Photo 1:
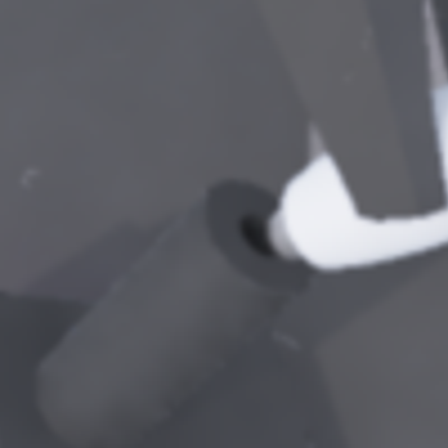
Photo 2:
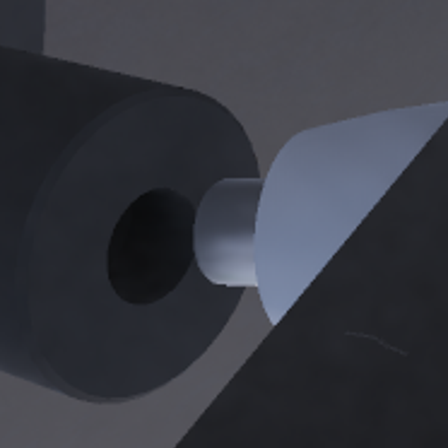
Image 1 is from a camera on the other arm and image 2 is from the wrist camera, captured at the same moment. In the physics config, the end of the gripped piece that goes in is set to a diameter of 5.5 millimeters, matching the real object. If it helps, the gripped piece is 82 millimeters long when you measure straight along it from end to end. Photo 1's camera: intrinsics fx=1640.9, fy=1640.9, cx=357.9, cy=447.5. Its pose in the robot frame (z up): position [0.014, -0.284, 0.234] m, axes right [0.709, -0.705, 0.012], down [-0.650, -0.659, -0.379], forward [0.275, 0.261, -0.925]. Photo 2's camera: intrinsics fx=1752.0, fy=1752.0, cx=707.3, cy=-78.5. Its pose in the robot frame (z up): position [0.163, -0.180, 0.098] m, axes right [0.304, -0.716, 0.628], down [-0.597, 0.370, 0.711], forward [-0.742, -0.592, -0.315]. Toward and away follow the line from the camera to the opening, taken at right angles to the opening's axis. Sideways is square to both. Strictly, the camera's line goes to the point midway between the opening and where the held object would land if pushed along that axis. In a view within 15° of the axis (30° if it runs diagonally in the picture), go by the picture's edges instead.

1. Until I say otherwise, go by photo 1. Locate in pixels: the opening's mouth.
(260, 235)

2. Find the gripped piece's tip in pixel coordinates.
(285, 236)

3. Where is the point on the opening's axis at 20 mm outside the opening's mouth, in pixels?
(362, 136)

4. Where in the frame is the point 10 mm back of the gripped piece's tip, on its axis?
(348, 208)

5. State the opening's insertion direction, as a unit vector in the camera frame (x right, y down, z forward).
[-0.60, 0.47, 0.64]

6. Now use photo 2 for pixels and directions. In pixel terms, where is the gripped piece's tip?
(221, 230)

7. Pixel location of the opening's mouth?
(153, 246)

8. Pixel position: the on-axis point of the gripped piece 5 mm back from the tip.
(306, 233)

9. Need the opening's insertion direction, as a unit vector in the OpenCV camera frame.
[-0.86, -0.12, 0.49]

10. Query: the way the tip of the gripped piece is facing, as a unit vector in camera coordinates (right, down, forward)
[-0.96, 0.02, 0.28]

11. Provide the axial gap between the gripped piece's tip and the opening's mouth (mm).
2.8 mm

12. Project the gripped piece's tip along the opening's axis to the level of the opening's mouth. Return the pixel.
(182, 219)

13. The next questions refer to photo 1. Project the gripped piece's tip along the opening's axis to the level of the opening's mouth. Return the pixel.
(271, 249)

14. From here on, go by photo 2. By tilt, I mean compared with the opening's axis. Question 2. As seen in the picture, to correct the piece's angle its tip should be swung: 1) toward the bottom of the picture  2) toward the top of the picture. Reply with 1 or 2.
2

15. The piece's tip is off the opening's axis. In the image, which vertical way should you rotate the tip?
Up
